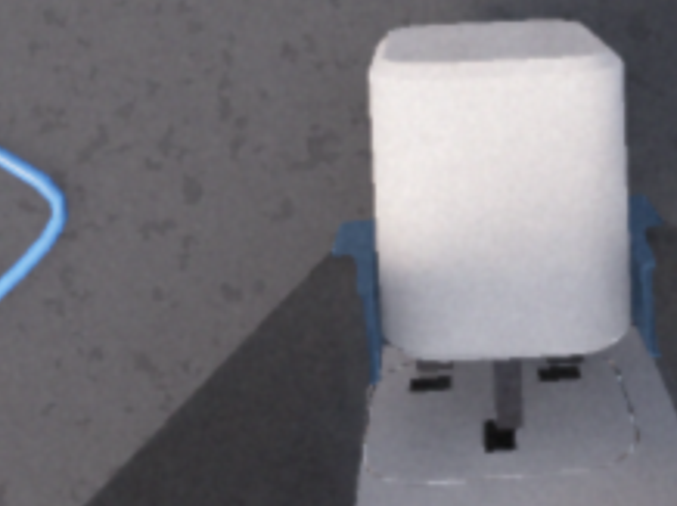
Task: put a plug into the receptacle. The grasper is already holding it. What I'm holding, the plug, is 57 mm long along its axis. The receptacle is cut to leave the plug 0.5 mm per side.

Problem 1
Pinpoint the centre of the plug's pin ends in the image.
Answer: [504, 391]
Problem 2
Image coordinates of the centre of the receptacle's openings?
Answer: [497, 408]
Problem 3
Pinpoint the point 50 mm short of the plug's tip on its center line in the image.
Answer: [491, 81]
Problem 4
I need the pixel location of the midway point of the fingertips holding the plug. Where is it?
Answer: [496, 246]
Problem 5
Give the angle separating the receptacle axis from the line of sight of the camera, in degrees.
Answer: 61 degrees
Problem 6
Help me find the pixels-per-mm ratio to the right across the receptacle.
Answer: 6.2
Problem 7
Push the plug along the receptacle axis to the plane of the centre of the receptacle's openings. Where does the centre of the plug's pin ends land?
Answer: [505, 408]
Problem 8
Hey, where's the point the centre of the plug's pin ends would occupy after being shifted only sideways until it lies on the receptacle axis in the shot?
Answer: [495, 391]
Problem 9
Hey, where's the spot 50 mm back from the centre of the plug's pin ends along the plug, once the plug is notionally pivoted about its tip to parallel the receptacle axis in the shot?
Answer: [477, 82]
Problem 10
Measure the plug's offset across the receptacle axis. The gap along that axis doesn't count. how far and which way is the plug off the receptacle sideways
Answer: 1 mm right
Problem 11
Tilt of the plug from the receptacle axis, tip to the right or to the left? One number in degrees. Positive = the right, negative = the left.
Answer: -3
